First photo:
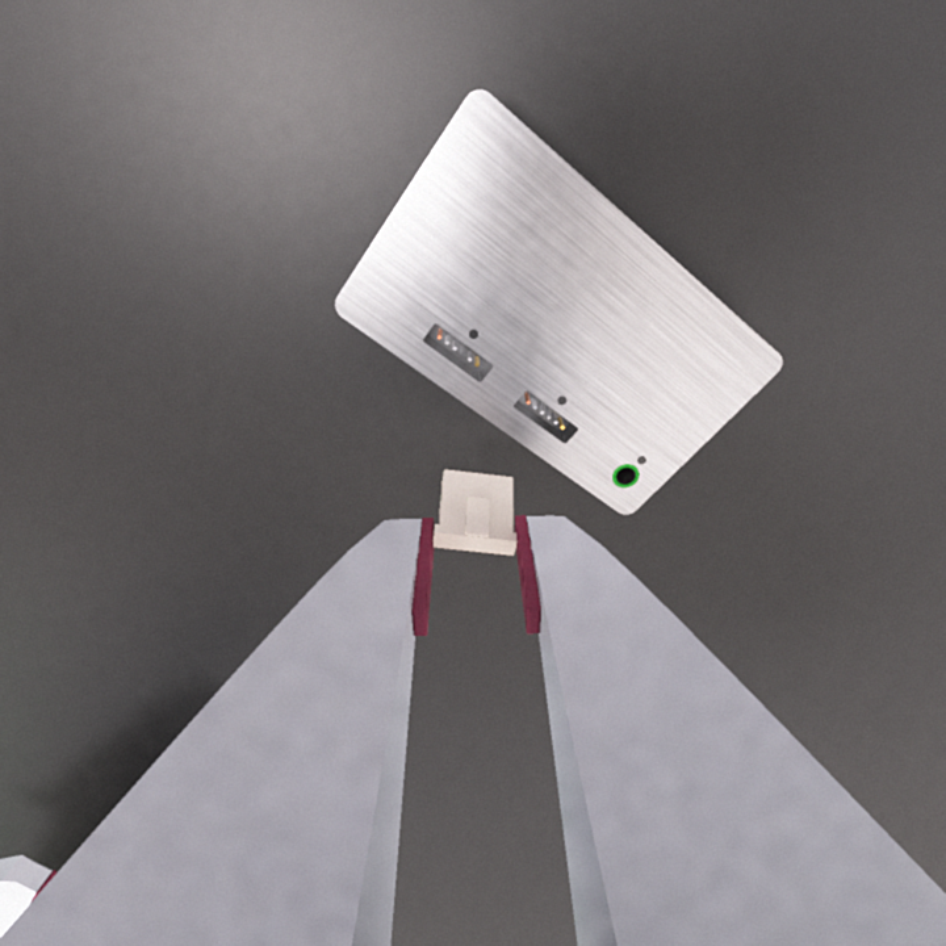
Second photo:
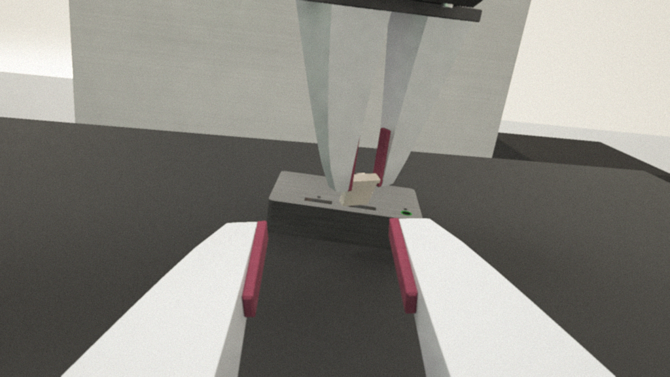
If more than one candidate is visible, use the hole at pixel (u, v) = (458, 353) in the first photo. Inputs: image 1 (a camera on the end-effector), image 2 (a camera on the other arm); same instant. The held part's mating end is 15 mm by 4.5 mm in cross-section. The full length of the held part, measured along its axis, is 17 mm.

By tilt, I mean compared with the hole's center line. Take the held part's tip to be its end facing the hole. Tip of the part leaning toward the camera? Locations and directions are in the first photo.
Yes
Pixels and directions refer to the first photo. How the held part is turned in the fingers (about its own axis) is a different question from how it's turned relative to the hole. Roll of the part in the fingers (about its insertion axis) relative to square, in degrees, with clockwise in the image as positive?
8°
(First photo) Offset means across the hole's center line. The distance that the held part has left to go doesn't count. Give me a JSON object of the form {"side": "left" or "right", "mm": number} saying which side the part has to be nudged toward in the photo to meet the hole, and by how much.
{"side": "left", "mm": 4}
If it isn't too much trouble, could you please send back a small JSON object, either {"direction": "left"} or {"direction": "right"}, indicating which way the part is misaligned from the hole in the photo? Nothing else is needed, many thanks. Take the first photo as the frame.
{"direction": "right"}
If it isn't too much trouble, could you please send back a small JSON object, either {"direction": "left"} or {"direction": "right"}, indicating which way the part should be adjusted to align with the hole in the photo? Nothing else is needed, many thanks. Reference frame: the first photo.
{"direction": "left"}
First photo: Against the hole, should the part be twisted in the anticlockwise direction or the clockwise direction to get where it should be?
clockwise
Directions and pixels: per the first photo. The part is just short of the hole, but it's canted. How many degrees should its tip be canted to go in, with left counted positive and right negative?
+3°
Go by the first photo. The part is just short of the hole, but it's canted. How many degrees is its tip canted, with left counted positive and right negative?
-3°
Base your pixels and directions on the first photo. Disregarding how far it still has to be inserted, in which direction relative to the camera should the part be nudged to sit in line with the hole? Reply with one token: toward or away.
toward
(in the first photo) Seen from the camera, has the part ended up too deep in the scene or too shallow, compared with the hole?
Too deep
